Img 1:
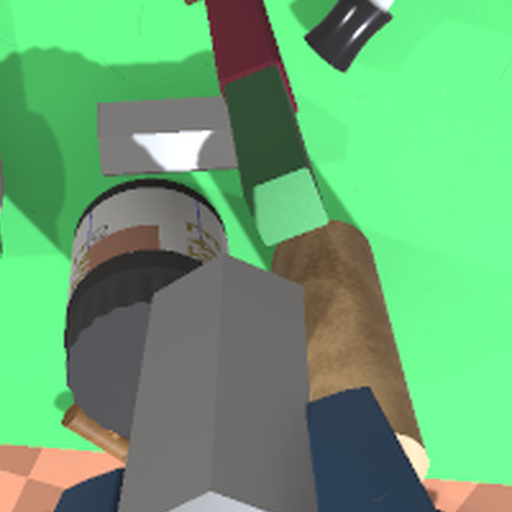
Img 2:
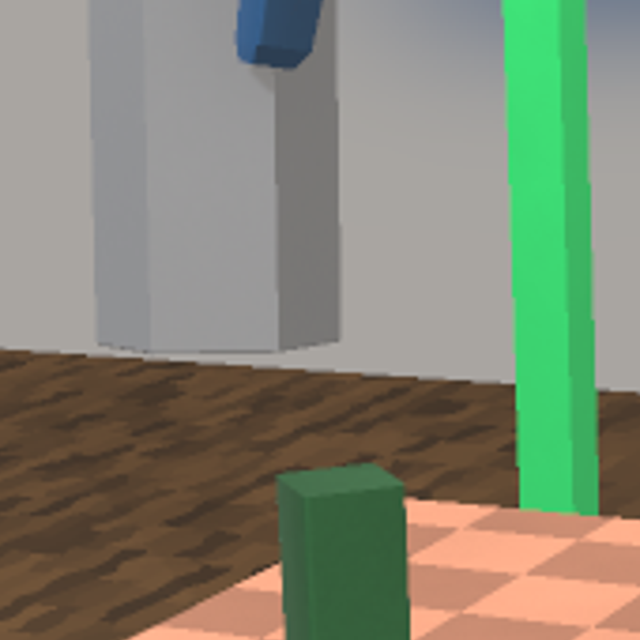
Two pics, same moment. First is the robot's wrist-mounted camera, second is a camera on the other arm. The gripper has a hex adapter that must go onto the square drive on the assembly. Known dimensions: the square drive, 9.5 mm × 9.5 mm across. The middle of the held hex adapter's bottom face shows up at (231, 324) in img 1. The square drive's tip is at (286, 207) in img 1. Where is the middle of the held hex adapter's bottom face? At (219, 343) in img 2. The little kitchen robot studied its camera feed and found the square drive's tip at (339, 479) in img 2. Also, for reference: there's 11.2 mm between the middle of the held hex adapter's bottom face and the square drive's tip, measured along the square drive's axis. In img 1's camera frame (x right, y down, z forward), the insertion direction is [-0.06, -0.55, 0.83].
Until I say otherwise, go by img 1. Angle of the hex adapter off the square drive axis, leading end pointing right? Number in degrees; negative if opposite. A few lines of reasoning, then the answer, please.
Leading end at (231, 324)
30 mm back along its center line: (224, 478)
If it were straight, that would be at (251, 483)
The difference has a component of 25.5 px left
At about 9.15 px/mm, that's 25.5 / 9.15 = 2.8 mm
Its tail end leans asin(2.8 / 30) = 5° that way, so its leading end points right
Answer: 5
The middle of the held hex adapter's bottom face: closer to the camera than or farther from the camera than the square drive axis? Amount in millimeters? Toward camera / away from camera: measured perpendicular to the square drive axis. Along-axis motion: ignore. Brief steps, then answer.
Img 1: leading end at (231, 324), square drive at (286, 207)
Img 2: leading end at (219, 343), square drive at (339, 479)
Let g be the gap along the axis, d the offset away from img 1's camera, and s the offset to the right in img 1
s ≈ -10.2 mm
In img 1 it looks 13.3 mm out along the axis: 0.5 g + 0.87 d + 0.06 s = 13.3
In img 2 it looks 13.1 mm out along the axis: 0.97 g - 0.02 d - 0.24 s = 13.1
Solving: g = 11.2 mm, d = 9.6 mm
Answer: 9.6 mm farther
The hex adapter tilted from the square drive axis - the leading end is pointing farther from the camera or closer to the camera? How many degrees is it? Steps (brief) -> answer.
Leading end at (231, 324)
30 mm back along its center line: (224, 478)
If it were straight, that would be at (251, 483)
The difference has a component of 7.9 px closer to the camera
At about 6.69 px/mm, that's 7.9 / 6.69 = 1.2 mm
Its tail end leans asin(1.2 / 30) = 2° that way, so its leading end points farther from the camera
Answer: 2° farther
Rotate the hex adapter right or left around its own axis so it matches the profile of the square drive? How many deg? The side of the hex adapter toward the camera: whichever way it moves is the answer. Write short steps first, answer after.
Across its leading end, its midline runs from (167, 359) to (297, 287)
Matched to the square drive, that would run from (158, 347) to (306, 301)
So it's rolled about 13° left
Answer: 13° right
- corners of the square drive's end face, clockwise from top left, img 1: (241, 192), (307, 166), (329, 223), (265, 247)
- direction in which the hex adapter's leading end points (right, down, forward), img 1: [0.04, -0.54, 0.84]
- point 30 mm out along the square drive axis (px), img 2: (324, 147)
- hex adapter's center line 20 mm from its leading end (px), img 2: (214, 126)
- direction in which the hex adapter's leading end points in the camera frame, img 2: [0.01, 1.00, 0.10]
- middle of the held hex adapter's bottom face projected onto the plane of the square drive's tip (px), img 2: (225, 461)
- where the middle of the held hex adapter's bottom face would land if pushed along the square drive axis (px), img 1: (225, 279)
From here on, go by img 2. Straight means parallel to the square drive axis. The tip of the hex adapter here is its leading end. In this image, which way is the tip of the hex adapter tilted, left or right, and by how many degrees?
Left, 2 degrees
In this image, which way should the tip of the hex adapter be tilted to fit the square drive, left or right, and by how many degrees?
Right, 2 degrees
